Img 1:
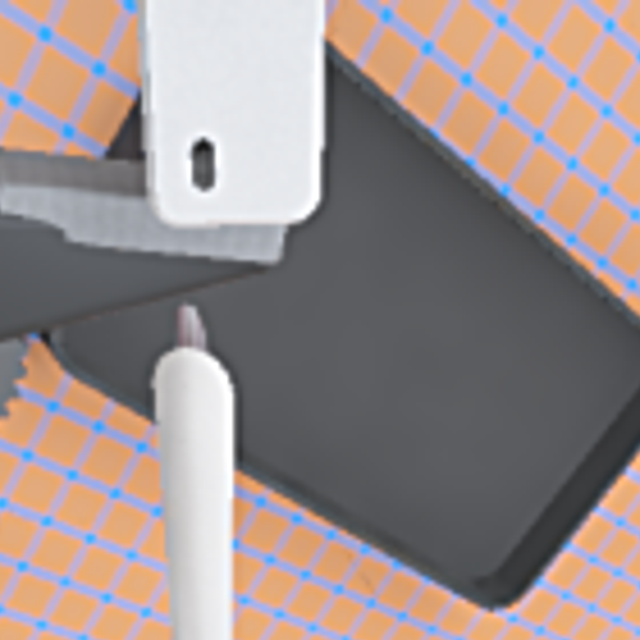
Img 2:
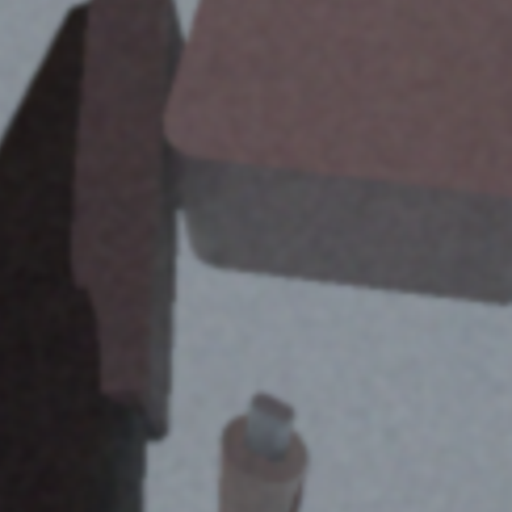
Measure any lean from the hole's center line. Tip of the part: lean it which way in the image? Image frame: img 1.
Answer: Left
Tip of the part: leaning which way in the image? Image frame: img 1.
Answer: Right
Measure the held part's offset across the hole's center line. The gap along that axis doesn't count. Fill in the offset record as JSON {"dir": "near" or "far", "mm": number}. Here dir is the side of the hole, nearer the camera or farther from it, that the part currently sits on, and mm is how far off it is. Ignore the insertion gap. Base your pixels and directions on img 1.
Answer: {"dir": "far", "mm": 2}
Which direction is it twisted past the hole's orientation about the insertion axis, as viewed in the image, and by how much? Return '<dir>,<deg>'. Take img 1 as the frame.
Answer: counterclockwise,18
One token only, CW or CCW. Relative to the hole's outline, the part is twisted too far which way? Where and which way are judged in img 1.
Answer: CCW
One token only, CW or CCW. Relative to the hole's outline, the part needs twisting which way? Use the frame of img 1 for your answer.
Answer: CW
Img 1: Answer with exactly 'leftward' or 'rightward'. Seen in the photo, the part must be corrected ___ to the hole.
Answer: rightward
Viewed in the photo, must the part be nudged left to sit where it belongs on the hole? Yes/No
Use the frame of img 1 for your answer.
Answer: No
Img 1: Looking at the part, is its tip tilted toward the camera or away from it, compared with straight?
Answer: toward
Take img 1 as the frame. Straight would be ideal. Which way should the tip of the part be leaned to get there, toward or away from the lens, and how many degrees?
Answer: Away from the lens, 8°
